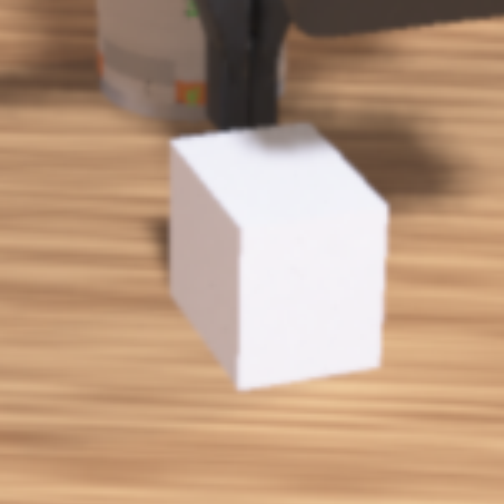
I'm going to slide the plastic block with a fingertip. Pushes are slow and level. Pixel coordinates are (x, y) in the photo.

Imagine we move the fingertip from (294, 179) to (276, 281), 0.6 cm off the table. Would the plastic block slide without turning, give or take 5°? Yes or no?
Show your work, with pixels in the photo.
In the photo, it goes mostly down.
The center of mass is at (274, 252). Projected to the push's height, it's at (273, 309).
The push's line passes through the center of mass.
Pushing down, through the center of mass, slides it with almost no turn.
Answer: Yes
